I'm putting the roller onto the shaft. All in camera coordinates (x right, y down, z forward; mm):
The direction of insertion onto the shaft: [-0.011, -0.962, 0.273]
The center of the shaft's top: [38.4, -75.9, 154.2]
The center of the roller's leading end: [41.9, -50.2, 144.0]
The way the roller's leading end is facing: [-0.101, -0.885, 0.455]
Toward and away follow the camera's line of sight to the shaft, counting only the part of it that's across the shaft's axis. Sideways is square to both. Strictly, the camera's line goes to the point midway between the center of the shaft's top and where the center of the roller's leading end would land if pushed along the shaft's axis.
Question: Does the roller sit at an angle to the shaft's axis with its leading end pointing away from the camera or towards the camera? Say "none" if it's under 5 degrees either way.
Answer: Away
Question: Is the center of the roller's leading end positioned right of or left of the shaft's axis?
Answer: Right
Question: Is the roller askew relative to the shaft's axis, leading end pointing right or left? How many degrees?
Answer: 8 degrees left
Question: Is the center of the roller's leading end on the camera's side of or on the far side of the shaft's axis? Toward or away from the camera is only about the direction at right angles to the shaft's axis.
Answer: Camera's side
